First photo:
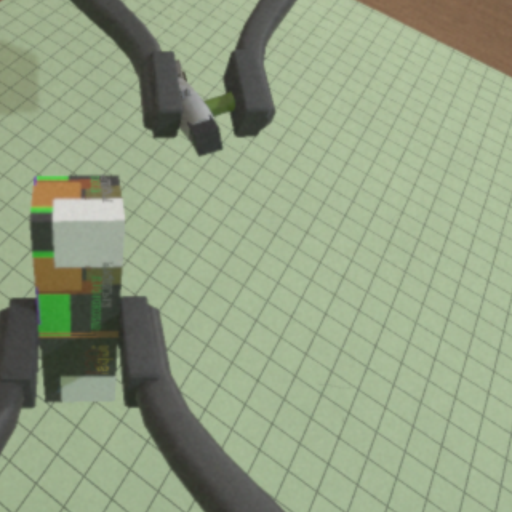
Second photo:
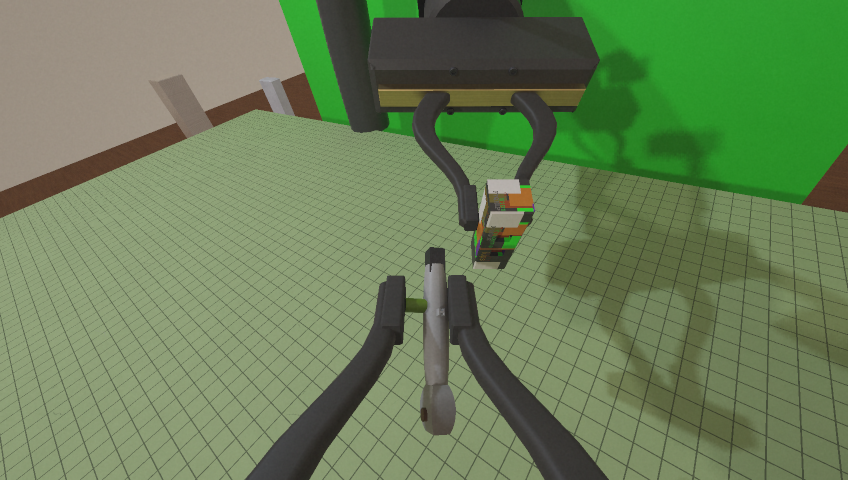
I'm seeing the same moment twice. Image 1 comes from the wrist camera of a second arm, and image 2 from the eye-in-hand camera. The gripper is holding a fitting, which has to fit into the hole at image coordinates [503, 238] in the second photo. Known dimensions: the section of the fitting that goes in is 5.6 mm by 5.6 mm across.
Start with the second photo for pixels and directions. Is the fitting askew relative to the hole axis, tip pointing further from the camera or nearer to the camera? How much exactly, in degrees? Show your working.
If it were straight, the fitting would be seen about 63° from end-on
It's seen about 70° from end-on
Its rear end leans 70 - 63 = 7° further from the camera, so its tip points nearer to the camera
=> Nearer, 7 deg
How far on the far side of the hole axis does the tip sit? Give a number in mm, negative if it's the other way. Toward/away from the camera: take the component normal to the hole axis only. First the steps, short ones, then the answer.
The second photo: tip at [434, 250], hole at [503, 238]
The first photo: tip at [209, 142], hole at [74, 251]
Let g be the gap along the axis, d the offset away from the second photo's camera, and s the offset to the right in the second photo
s ≈ -27.0 mm
In the second photo it looks 1.0 mm out along the axis: 0.88 g + 0.47 d + 0.05 s = 1.0
In the first photo it looks 24.0 mm out along the axis: 0.63 g - 0.77 d + 0.12 s = 24.0
Solving: g = 15.0 mm, d = -23.1 mm
=> -23.1
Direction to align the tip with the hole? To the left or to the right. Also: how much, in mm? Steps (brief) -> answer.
Tip at [434, 250], hole at [503, 238]
Gap along the axis ≈ 15.0 mm
Pushed straight in, it lands at [434, 215]
Its miss has a component of 67.1 px to the left
Scale that way ≈ 2.49 px/mm
Offset = 67.1 / 2.49 = 26.9 mm
=> Right, 26.9 mm
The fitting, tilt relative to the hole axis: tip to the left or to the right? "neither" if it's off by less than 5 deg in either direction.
neither
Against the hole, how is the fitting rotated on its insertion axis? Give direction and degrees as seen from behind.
Clockwise 17°
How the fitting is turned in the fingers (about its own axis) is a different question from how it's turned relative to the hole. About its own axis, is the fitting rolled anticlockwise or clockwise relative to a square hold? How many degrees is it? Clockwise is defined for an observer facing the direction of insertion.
Clockwise, 17 deg
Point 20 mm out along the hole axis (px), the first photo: [74, 201]
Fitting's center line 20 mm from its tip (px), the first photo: [191, 114]
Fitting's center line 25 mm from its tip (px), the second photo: [435, 321]
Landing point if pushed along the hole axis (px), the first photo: [224, 177]
